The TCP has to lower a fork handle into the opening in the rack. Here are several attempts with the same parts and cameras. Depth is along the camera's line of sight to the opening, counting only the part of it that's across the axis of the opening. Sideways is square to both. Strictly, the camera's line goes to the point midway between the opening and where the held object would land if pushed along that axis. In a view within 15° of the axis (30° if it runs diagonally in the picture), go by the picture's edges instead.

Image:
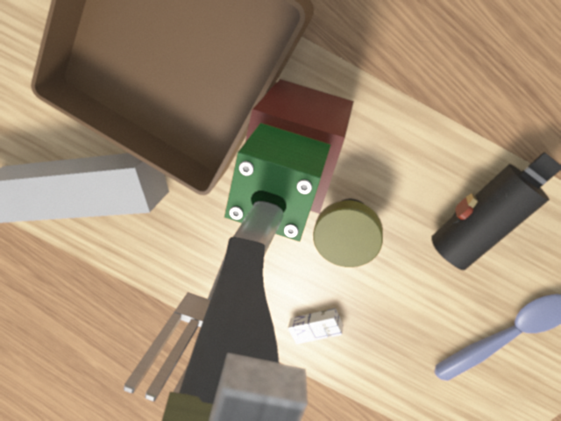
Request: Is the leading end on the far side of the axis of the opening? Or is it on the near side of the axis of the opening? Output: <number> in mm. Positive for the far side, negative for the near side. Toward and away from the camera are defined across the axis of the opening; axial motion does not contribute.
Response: +1.2
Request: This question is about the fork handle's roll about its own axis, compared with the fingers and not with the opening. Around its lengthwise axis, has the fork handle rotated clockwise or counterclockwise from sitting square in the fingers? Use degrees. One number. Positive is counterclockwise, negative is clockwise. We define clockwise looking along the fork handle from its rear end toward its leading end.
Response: 0
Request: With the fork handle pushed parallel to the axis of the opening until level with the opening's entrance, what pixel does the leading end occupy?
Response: [270, 206]

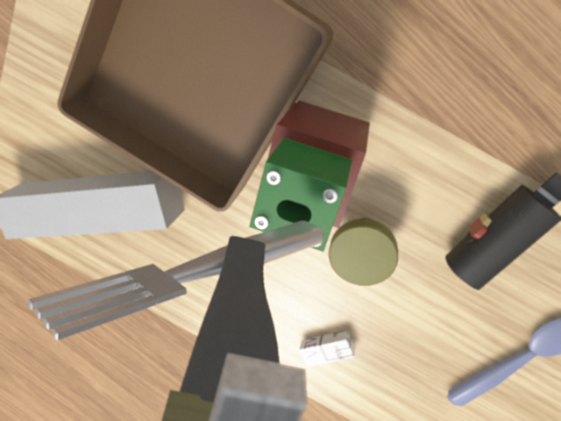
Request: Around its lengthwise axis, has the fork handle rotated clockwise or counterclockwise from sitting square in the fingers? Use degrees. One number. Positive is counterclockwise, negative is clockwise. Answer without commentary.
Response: +10
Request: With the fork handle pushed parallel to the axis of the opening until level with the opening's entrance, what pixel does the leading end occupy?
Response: [319, 218]

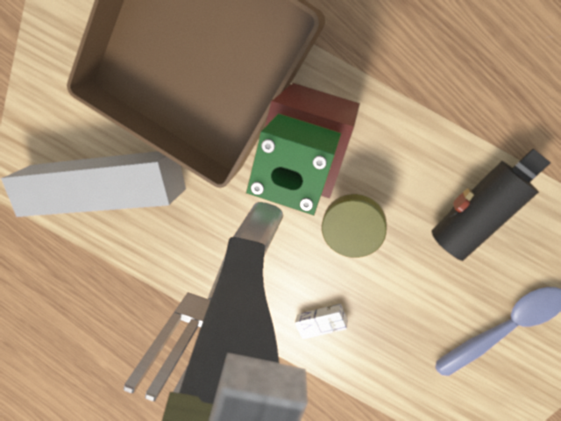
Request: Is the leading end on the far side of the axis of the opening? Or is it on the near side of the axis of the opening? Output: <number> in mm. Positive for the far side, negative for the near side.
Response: +3.9
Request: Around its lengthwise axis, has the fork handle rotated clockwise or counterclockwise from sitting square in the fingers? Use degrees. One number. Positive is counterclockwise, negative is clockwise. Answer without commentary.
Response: 0
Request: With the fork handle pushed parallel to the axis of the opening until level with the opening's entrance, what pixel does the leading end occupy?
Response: [283, 184]

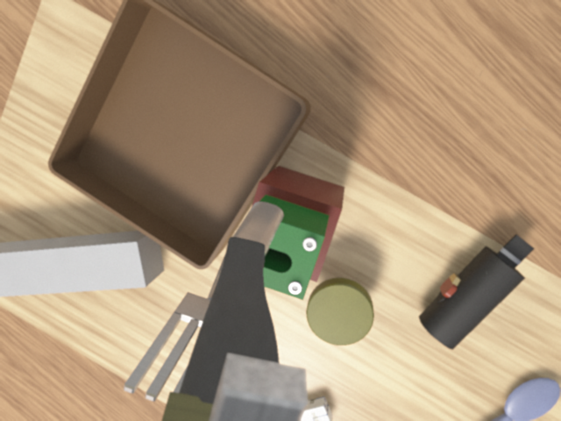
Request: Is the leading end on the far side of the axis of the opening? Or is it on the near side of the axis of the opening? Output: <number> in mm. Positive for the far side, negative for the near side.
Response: -23.6
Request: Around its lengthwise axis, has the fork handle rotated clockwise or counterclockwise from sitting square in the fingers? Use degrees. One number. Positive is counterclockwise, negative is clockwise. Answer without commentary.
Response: 0
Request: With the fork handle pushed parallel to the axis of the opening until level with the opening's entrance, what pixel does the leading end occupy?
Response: [273, 203]

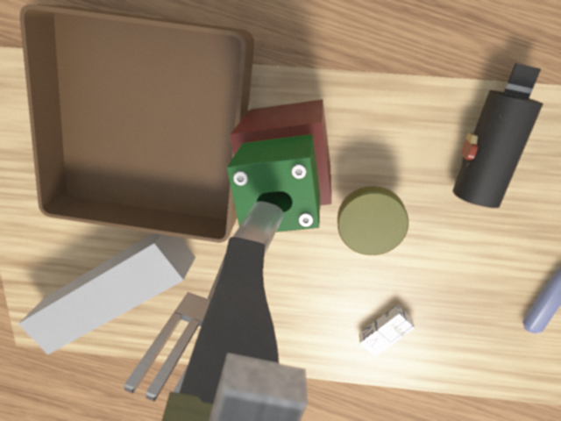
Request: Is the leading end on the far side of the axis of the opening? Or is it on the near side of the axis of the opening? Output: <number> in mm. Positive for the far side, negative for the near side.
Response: +1.1
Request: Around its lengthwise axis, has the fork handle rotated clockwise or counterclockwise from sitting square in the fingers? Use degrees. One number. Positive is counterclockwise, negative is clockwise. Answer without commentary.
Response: 0
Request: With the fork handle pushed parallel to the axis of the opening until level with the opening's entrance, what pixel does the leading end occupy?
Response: [271, 204]

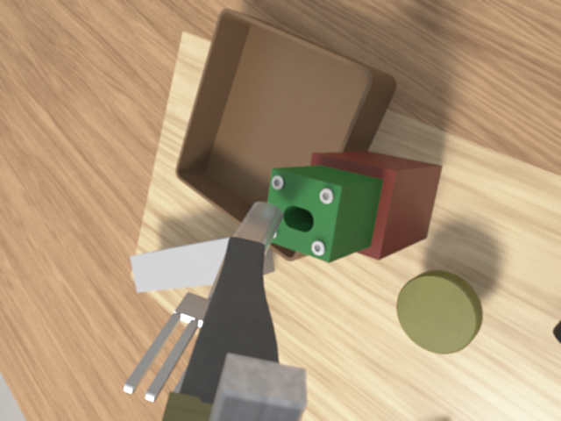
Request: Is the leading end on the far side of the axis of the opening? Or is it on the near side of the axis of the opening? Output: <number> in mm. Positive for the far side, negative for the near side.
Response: +8.3
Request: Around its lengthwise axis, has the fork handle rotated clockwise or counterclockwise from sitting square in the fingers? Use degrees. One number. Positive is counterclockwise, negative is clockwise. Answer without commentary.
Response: 0
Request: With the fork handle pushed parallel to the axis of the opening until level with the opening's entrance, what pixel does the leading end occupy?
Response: [280, 206]

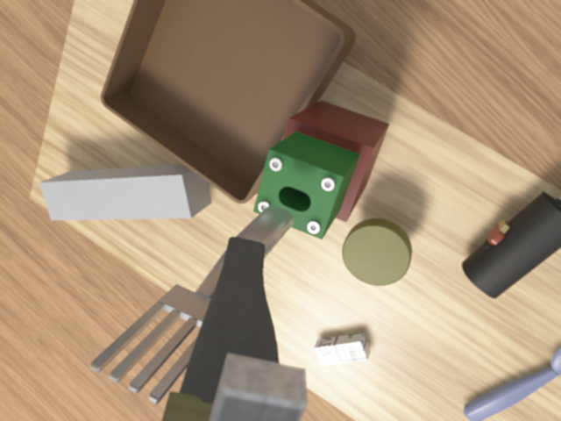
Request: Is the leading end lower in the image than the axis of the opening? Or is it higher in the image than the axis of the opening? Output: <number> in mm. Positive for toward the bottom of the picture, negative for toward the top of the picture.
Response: +0.3
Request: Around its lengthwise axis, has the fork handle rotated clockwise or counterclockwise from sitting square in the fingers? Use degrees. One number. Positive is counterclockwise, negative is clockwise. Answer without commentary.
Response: 0
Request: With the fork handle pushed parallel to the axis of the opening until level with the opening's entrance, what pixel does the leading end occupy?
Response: [294, 199]
